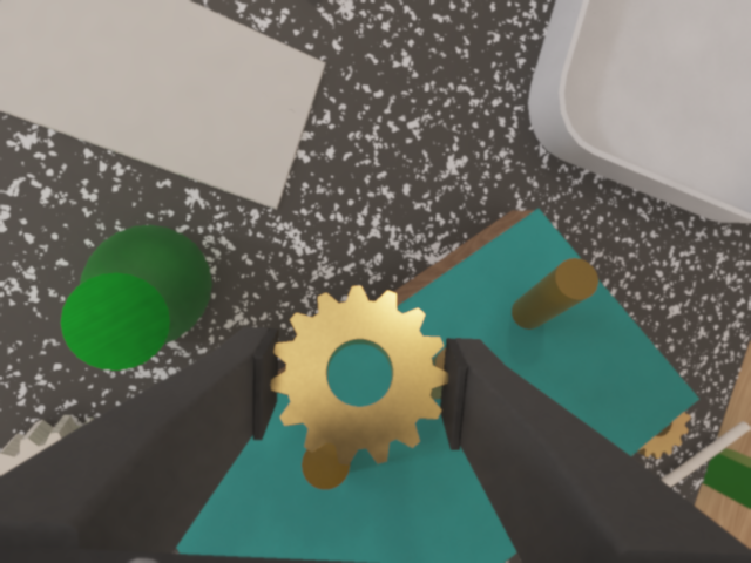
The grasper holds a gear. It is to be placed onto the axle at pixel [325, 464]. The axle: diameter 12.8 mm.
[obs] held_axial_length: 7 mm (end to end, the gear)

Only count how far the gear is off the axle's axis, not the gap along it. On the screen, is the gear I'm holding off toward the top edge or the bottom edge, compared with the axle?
top

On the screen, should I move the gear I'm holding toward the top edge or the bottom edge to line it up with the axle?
bottom

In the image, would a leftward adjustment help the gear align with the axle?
Yes

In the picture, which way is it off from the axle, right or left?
right
